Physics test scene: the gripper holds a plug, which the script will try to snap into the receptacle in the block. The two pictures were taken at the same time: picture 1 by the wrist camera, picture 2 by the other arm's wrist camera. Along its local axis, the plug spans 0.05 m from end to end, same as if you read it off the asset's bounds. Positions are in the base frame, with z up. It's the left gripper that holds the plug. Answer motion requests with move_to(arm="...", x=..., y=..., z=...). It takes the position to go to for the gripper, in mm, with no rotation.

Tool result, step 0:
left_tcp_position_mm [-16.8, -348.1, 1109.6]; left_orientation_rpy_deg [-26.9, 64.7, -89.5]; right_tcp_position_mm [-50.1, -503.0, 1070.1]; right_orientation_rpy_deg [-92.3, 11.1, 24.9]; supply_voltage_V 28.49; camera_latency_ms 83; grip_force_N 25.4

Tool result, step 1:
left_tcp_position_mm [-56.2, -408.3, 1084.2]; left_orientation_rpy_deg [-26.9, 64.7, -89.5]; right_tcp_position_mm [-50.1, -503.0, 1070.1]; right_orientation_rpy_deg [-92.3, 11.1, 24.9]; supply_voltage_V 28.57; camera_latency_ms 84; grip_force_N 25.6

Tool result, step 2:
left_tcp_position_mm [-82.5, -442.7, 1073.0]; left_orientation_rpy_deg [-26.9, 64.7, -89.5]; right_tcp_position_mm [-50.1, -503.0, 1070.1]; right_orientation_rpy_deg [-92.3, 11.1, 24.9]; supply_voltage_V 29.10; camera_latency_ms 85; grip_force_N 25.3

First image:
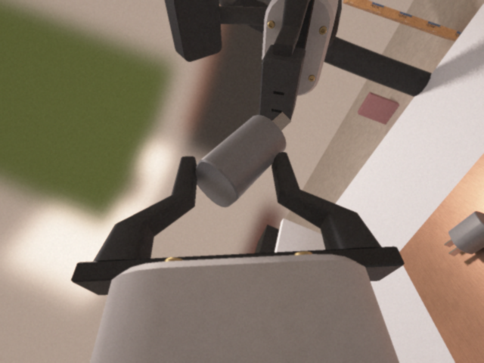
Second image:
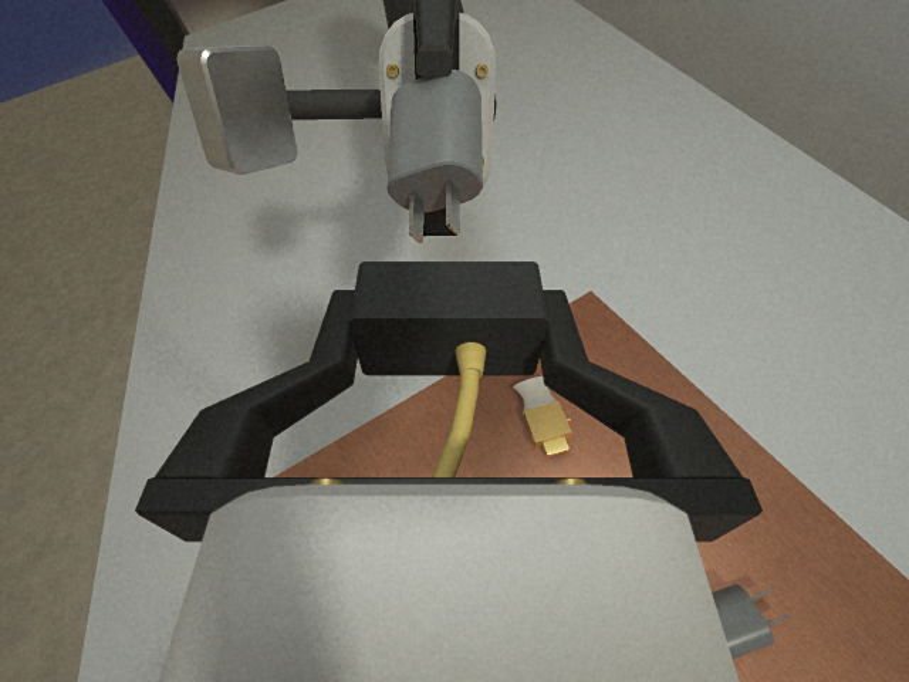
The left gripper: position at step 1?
[-56.2, -408.3, 1084.2]
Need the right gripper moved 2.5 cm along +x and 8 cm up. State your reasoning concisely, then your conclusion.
Now at [-50.1, -503.0, 1070.1]
Move by [25.0, 0.0, 80.0]
x: -50.1 + 25.0 = -25.1
y: -503.0 + 0.0 = -503.0
z: 1070.1 + 80.0 = 1150.1
So: move_to(arm="right", x=-25.1, y=-503.0, z=1150.1)
